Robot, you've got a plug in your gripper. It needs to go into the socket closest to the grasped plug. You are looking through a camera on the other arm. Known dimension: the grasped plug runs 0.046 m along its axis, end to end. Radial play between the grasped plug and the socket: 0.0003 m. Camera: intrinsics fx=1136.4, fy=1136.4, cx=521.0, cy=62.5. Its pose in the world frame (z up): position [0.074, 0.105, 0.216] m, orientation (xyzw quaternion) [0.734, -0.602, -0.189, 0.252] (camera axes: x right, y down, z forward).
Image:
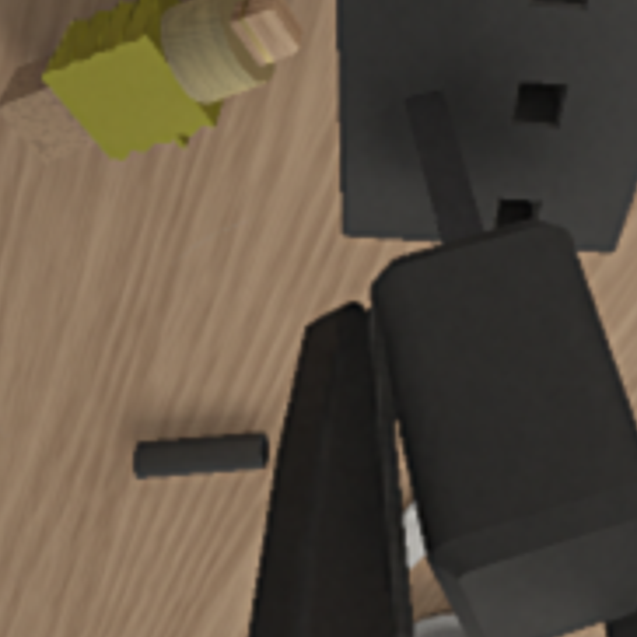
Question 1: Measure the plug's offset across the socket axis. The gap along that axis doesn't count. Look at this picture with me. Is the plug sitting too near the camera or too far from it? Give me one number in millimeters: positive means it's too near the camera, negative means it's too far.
+1 mm
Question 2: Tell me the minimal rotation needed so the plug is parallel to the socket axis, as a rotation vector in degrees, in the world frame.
[-16, -2, -4]
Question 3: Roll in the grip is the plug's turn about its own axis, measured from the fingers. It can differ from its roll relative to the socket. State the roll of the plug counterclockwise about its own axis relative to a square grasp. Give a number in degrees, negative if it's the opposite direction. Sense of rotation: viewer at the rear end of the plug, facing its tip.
-28
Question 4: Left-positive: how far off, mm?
10 mm
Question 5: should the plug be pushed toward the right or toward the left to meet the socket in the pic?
toward the right
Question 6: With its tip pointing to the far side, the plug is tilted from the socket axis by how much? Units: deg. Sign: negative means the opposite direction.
-1
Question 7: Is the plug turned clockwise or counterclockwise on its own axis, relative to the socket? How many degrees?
Counterclockwise, 11 degrees
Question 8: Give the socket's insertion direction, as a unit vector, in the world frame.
[0.24, 0.02, -0.97]
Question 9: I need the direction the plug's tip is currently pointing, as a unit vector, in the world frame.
[0.20, 0.29, -0.94]
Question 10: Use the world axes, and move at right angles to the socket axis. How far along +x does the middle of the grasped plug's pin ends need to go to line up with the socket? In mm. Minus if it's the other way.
0
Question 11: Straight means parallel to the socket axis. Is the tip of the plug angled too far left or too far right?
Too far left
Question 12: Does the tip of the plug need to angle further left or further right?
Further right
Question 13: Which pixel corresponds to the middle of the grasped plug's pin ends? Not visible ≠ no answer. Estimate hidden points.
(439, 165)
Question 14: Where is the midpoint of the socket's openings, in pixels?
(526, 165)
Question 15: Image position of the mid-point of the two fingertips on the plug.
(489, 386)
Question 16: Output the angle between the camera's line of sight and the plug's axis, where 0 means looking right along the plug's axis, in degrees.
57 degrees
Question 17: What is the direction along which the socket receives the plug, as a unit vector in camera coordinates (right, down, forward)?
[0.01, -0.77, 0.64]
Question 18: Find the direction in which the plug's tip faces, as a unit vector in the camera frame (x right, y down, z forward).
[-0.27, -0.76, 0.59]
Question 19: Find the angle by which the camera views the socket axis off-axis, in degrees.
55 degrees
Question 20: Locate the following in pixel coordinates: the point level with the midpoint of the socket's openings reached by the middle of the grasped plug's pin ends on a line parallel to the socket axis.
(440, 156)
